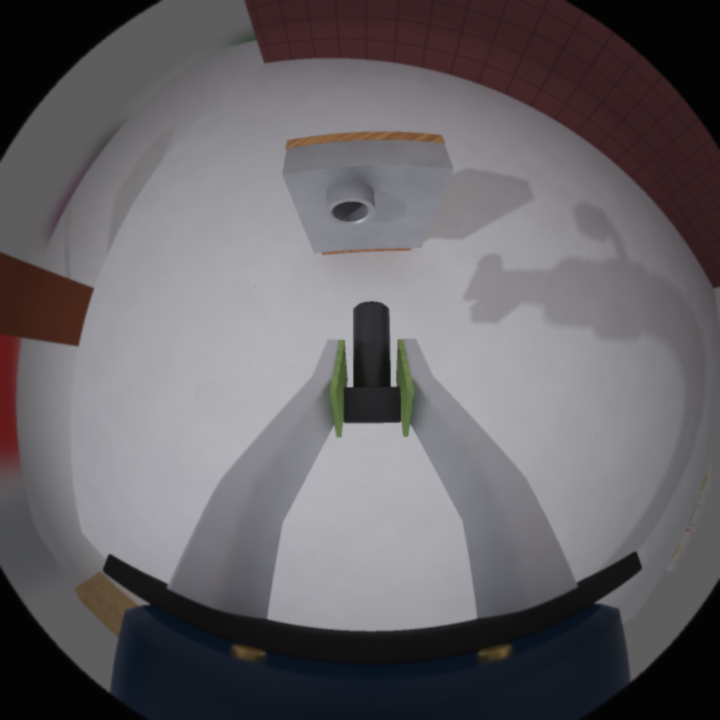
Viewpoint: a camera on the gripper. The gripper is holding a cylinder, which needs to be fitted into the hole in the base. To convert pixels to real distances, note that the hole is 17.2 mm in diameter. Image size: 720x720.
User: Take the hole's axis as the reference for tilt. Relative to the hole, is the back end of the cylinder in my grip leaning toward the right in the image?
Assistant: No
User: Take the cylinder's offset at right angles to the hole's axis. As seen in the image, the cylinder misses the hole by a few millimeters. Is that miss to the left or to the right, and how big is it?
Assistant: To the right, 6.9 mm
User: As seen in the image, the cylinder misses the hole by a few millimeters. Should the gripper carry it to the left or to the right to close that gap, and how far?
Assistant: To the left, 6.9 mm
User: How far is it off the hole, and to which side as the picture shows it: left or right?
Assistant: 6.9 mm to the right
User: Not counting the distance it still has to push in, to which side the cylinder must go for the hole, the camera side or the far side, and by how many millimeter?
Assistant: To the camera side, 10.2 mm.
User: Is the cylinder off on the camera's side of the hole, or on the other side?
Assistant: the other side
